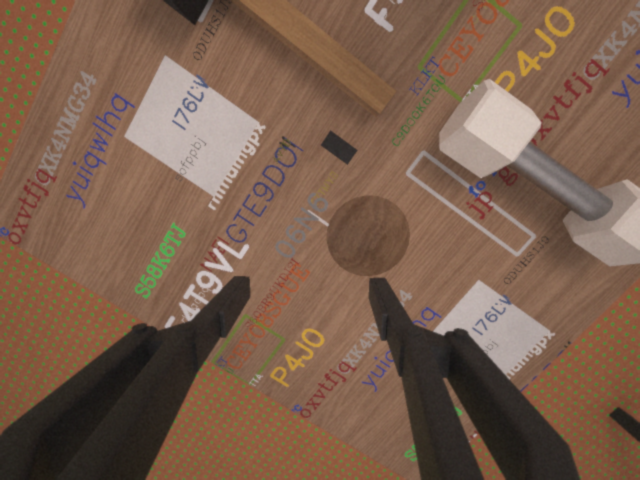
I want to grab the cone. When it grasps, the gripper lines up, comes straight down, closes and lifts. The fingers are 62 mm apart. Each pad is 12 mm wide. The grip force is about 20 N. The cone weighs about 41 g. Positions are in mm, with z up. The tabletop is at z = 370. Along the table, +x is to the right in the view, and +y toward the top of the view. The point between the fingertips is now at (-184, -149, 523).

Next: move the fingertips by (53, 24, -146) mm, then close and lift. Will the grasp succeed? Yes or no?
No

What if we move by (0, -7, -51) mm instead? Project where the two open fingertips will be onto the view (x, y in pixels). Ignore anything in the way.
(269, 267) and (359, 268)

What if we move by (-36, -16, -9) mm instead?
(192, 305) and (301, 307)

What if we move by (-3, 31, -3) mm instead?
(242, 227) and (364, 228)

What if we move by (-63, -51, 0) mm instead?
(145, 368) and (253, 371)
